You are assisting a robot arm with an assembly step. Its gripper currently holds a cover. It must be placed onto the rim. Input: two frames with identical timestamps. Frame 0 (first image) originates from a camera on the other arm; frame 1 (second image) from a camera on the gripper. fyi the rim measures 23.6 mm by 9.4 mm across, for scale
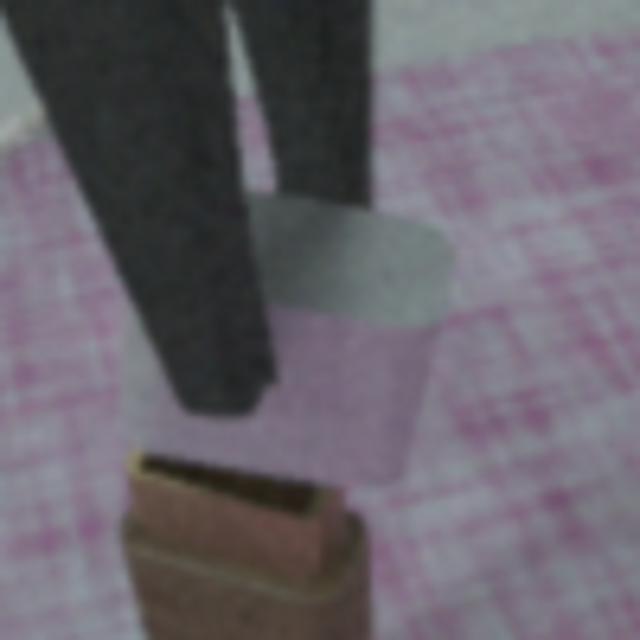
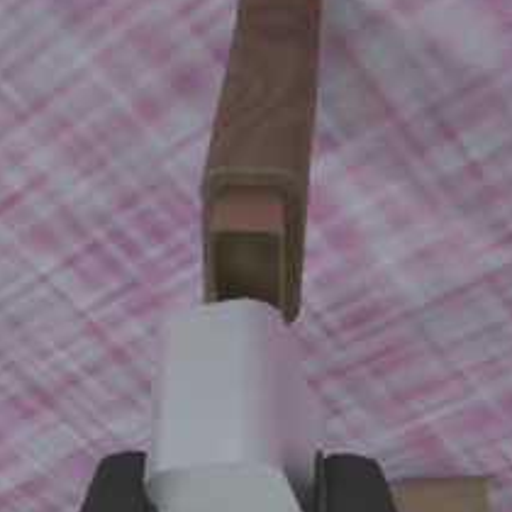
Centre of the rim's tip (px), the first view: (232, 466)
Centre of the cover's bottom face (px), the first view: (266, 416)
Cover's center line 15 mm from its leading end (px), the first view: (283, 311)
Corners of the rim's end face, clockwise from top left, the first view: (155, 412), (346, 461), (315, 524), (119, 470)
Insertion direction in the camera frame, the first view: [-0.01, 0.64, 0.77]
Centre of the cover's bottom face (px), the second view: (241, 374)
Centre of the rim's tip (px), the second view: (245, 301)
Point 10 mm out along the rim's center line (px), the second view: (238, 350)
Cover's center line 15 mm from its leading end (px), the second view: (240, 472)
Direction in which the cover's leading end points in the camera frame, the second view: [0.05, -0.78, 0.63]
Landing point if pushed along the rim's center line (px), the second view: (247, 328)
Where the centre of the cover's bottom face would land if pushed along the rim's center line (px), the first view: (273, 474)
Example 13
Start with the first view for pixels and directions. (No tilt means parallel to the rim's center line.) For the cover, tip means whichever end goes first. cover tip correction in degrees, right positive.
11
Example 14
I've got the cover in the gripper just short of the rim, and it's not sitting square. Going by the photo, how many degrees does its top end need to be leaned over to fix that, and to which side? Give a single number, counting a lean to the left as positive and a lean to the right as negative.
11°
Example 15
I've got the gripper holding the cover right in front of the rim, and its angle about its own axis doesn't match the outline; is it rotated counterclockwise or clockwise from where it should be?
It's rotated 15° counterclockwise from where it should be.
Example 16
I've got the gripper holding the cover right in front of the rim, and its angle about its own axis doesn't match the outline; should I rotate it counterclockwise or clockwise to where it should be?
Rotate it 15° clockwise.
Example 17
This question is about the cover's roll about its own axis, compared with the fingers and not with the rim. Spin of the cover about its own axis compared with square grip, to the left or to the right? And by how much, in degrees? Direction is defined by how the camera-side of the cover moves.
Right, 15°
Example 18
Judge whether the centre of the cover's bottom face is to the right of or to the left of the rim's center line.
Right
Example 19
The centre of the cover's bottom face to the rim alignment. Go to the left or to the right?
Left
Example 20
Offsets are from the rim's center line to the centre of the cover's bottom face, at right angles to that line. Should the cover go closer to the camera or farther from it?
Farther
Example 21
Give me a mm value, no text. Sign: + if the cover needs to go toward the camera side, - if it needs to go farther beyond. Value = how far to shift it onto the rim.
-2.1
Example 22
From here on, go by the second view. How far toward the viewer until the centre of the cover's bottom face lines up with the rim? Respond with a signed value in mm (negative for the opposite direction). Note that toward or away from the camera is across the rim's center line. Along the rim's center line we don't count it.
+4.8
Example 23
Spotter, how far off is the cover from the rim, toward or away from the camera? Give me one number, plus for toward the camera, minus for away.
-4.8 mm
